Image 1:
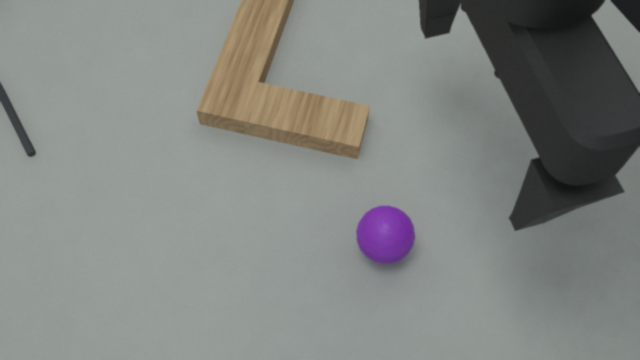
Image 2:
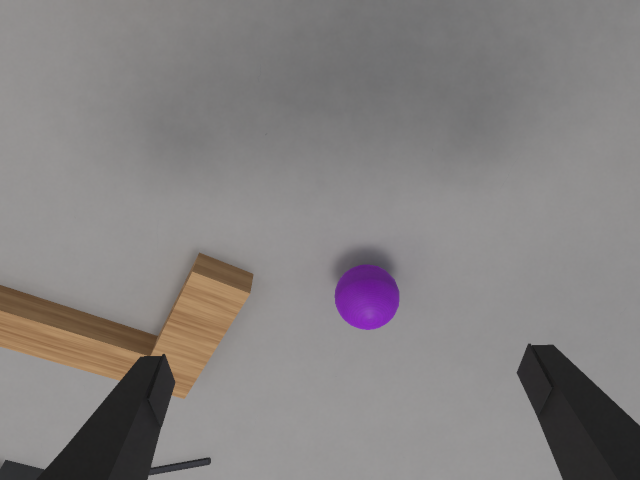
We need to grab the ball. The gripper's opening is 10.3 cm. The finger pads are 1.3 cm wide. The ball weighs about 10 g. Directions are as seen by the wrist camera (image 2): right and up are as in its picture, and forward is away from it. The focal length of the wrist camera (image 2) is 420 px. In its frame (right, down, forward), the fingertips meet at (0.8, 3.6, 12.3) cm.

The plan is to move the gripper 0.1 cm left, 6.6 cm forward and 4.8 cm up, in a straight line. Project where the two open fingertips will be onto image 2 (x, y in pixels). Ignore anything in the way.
(220, 217) and (448, 210)

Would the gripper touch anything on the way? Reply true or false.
false
